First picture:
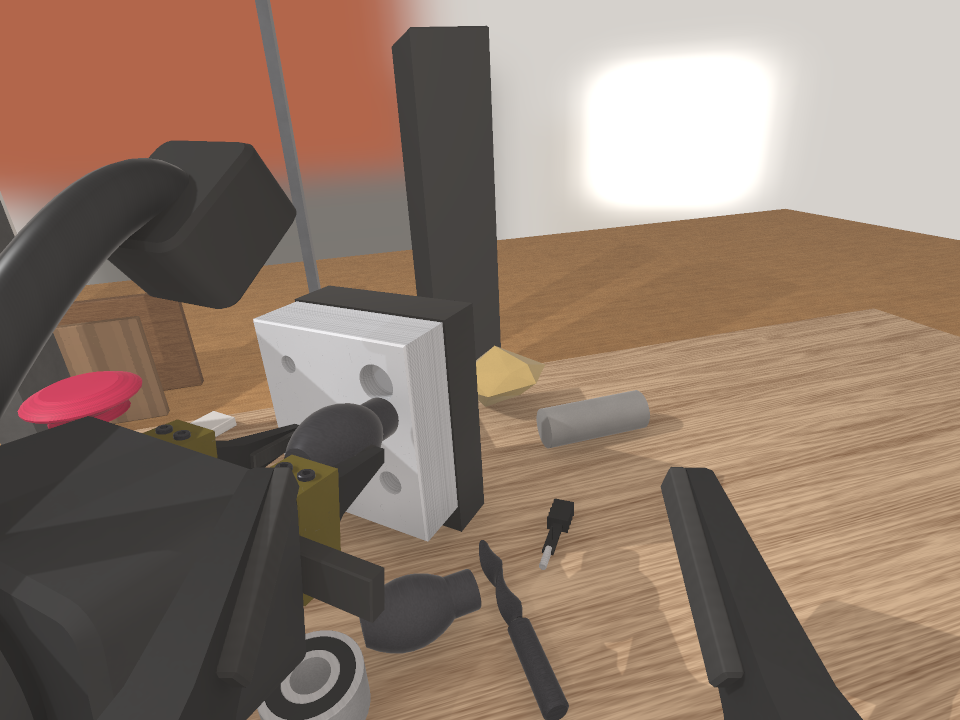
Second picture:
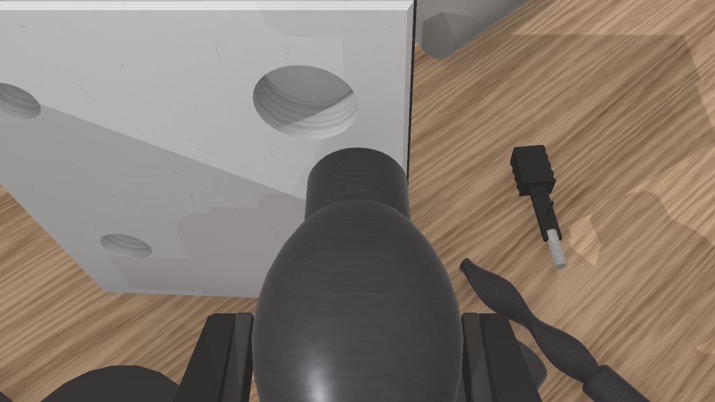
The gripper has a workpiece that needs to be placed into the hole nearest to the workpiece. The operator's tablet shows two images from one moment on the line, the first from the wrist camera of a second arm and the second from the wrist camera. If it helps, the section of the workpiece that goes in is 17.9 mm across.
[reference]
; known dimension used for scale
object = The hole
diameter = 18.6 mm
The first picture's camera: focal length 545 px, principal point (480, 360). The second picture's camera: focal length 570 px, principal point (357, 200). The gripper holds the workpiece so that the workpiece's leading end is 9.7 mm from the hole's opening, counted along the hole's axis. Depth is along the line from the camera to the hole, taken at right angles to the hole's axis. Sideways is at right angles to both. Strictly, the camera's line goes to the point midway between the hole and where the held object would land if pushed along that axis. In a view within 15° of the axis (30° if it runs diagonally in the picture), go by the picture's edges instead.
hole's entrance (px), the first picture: (376, 383)
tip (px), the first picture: (382, 416)
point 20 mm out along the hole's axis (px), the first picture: (345, 403)
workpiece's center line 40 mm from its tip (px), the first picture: (319, 454)
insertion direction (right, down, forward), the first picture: [0.47, -0.38, 0.79]
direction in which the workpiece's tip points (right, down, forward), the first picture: [0.42, -0.26, 0.87]
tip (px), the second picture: (357, 182)
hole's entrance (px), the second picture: (305, 105)
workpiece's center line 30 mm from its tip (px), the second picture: (357, 331)
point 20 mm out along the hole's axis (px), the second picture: (291, 198)
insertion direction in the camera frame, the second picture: [0.06, -0.83, 0.56]
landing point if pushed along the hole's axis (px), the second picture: (360, 141)
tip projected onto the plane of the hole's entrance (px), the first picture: (395, 406)
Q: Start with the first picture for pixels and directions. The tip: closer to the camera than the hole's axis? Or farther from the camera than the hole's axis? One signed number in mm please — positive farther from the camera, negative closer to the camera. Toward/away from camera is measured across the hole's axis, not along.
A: -1
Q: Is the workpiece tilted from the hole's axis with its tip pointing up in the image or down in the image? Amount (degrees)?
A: down, 4 degrees
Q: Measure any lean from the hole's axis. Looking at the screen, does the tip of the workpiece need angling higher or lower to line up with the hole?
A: Higher
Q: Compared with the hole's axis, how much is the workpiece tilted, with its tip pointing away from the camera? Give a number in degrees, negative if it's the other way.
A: 8
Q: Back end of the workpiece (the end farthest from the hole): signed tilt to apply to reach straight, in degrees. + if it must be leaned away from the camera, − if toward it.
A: 8°
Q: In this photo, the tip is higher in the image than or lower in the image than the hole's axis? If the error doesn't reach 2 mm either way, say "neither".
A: lower
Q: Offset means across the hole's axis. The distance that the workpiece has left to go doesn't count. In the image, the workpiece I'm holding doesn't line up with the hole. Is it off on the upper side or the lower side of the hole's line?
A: lower
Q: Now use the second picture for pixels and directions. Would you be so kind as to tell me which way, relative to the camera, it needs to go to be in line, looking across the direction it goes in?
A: Toward the camera
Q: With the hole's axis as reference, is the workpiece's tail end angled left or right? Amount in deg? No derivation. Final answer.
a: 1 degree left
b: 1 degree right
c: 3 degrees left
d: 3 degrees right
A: d
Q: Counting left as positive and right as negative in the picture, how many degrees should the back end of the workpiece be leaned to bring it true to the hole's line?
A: 3°
